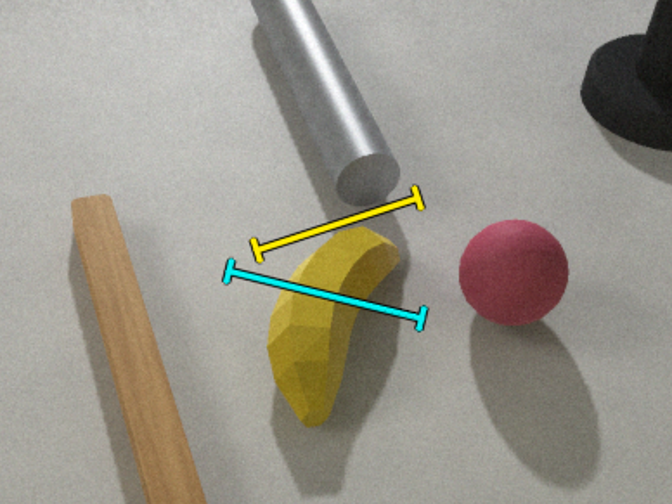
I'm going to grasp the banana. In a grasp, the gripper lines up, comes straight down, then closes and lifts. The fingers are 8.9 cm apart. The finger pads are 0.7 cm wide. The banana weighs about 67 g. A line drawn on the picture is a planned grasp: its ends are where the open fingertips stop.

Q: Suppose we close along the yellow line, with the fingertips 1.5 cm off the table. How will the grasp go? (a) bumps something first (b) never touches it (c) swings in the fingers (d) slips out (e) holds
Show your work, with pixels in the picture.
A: Open fingertips: (256, 250) and (417, 198)
Way in: clear.
Between the pads: nothing. They close 0.6 cm to the side of it.
Answer: b
